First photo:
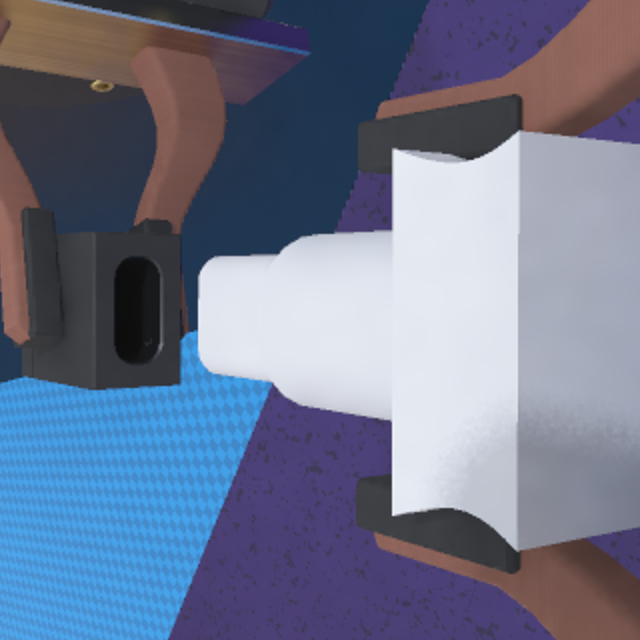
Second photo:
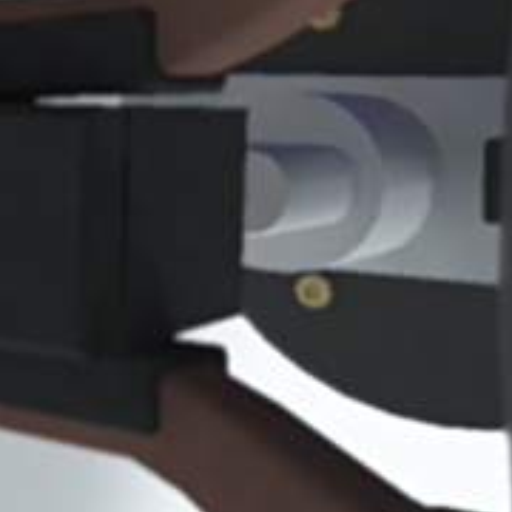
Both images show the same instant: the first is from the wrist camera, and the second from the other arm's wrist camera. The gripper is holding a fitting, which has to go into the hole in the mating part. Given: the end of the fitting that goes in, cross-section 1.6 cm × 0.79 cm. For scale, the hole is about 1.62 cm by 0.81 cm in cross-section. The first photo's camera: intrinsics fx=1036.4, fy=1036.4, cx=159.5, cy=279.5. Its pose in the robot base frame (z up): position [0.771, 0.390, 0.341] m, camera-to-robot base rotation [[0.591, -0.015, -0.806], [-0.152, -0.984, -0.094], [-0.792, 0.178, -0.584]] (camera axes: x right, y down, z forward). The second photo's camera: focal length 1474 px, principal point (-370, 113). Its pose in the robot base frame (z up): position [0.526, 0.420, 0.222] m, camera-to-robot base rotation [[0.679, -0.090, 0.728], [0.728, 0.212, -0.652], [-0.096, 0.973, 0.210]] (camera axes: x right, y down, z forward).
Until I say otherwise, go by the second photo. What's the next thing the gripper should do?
It's lined up and straight, so guide it straight in.

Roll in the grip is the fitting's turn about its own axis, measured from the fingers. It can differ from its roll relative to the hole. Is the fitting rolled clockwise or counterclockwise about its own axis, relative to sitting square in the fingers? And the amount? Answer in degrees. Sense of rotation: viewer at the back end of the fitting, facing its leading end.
0°

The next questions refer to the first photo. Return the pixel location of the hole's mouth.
(139, 310)

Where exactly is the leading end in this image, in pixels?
(221, 314)

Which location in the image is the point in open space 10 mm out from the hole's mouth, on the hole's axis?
(173, 312)

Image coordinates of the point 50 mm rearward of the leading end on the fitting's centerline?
(518, 332)

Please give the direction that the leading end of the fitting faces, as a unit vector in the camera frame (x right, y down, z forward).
[-0.52, 0.00, 0.86]

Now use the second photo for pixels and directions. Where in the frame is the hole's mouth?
(95, 200)

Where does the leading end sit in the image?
(200, 189)

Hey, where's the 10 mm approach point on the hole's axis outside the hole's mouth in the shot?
(145, 195)

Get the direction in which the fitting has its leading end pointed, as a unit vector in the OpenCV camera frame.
[-0.67, 0.00, -0.75]

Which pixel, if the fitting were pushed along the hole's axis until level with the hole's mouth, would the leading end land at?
(95, 200)

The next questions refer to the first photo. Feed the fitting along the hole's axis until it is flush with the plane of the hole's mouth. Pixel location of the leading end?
(139, 310)
